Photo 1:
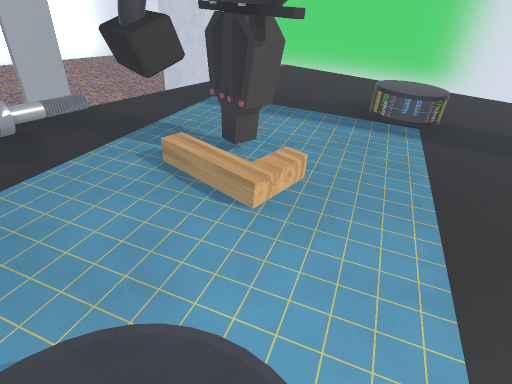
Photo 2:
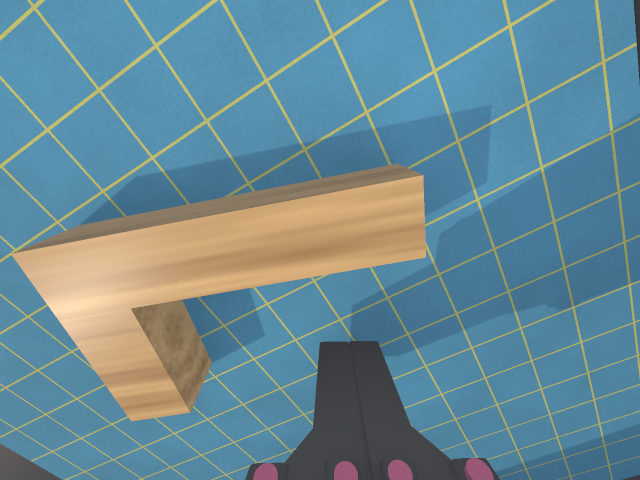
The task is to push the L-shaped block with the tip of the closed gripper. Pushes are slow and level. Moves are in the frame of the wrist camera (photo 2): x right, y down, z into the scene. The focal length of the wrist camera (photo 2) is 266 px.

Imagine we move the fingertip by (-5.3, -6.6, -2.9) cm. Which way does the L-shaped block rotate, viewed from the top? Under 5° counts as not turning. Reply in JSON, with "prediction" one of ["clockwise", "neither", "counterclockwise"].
{"prediction": "counterclockwise"}

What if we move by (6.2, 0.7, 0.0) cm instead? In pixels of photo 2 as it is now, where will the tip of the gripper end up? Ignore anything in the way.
(529, 389)
